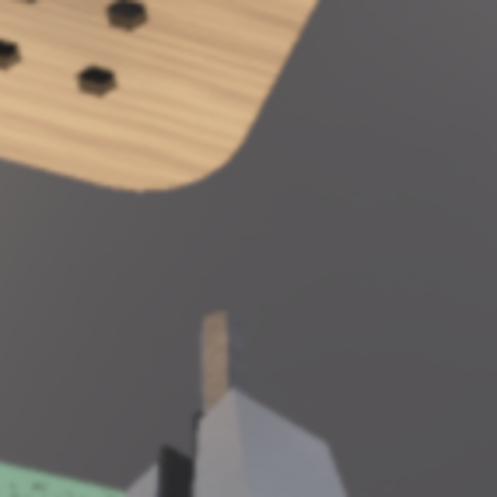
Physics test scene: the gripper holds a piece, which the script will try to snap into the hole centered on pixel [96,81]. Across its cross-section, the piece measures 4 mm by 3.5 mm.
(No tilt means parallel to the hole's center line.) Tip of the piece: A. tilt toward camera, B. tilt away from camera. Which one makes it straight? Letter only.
A
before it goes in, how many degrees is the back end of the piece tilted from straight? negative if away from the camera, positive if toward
+9°
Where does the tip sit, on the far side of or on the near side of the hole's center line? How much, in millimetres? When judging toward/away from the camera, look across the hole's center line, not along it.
Far side, 8.3 mm
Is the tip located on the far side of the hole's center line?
Yes
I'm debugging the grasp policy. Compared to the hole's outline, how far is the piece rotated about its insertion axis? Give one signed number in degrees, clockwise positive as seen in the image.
18°
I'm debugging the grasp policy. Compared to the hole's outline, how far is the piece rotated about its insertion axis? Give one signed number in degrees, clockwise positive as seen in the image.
18°
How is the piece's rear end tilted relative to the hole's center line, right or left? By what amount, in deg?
Right, 1 degree
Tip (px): (222, 326)
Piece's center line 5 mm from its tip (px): (223, 365)
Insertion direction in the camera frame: [0.02, -0.60, 0.80]
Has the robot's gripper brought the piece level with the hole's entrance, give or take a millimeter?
No
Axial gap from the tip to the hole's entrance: 21.9 mm
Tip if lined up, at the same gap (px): (80, 255)
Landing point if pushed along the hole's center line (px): (224, 149)
